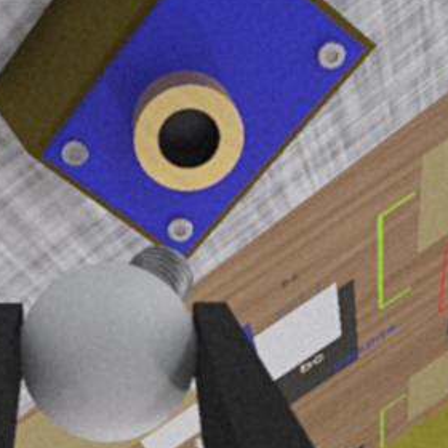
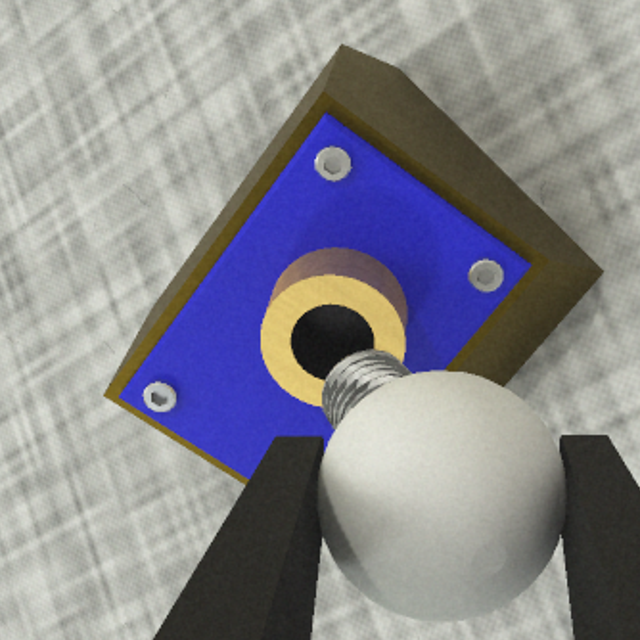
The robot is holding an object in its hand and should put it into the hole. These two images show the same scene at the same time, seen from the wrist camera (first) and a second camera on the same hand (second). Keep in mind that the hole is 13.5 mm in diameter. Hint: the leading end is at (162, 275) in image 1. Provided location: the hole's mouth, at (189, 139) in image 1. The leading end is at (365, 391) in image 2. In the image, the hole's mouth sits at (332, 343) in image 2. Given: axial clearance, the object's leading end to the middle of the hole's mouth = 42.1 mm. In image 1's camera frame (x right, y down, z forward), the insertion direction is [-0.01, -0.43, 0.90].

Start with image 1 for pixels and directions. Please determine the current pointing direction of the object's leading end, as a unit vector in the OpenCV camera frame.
[0.34, -0.41, 0.85]
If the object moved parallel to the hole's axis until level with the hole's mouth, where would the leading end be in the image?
(151, 191)
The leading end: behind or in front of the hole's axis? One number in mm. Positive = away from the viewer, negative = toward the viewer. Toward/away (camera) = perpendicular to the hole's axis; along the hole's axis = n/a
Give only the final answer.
9.8
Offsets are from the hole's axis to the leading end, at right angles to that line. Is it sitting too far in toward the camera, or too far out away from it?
Too far out away from it
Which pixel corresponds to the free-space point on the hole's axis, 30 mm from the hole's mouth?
(202, 187)
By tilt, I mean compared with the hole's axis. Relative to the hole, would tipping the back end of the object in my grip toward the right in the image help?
Yes
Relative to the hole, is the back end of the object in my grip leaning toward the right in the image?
No
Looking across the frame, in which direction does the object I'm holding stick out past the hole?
To the left.
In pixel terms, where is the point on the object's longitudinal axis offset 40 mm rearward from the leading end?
(76, 395)
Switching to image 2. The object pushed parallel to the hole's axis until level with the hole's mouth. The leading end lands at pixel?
(380, 273)
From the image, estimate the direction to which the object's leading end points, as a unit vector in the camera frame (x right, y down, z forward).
[-0.36, -0.40, 0.84]
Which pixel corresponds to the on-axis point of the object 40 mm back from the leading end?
(486, 556)
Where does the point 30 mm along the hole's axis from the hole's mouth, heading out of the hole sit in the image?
(316, 430)
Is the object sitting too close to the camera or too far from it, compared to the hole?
Too close
